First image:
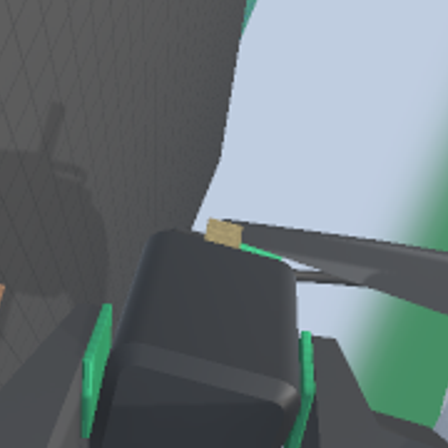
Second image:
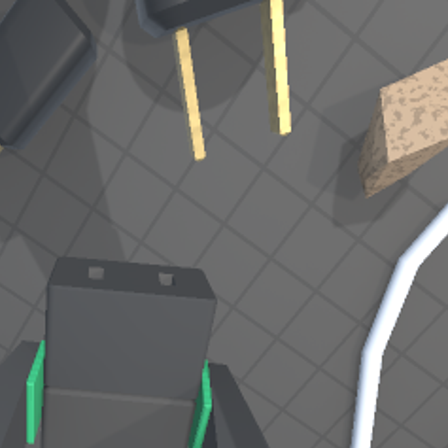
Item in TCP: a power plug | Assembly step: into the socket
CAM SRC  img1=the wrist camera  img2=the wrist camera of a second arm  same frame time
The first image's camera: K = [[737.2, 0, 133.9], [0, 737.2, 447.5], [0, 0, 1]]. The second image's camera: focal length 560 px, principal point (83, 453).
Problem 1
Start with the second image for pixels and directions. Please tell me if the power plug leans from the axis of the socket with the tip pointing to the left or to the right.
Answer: Right

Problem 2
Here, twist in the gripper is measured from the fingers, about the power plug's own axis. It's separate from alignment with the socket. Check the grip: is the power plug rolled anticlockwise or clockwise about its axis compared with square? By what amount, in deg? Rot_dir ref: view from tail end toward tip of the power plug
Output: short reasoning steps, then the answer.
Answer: Across its tip, its midline runs from (193, 159) to (285, 132)
Square in the fingers, that would run from (194, 160) to (283, 131)
So it's rolled about 8° clockwise
Answer: 8° clockwise

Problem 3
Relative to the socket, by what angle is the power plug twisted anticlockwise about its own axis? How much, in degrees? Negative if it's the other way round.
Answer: 1

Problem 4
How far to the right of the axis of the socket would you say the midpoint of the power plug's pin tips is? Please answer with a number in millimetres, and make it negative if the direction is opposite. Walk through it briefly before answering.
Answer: Tip at (238, 146), socket at (131, 276)
Gap along the axis ≈ 21.5 mm
Pushed straight in, it lands at (211, 284)
Its miss has a component of 80.4 px to the right
Scale that way ≈ 5.68 px/mm
Offset = 80.4 / 5.68 = 14.2 mm
Answer: 14.2

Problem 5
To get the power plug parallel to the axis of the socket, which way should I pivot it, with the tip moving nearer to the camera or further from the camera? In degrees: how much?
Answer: 4° nearer

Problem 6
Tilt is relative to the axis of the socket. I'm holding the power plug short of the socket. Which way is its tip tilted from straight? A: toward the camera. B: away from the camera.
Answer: B
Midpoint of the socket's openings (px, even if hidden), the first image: (192, 309)
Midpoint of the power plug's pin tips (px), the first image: (215, 256)
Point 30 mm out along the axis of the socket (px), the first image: (188, 335)
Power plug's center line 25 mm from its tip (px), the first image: (204, 322)
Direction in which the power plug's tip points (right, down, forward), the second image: [0.27, 0.80, 0.53]
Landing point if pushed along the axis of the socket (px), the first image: (214, 246)

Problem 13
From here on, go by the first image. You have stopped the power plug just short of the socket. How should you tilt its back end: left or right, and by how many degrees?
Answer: Right, 3°

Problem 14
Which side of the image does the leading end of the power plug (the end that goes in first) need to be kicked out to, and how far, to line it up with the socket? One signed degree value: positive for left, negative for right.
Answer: 3°
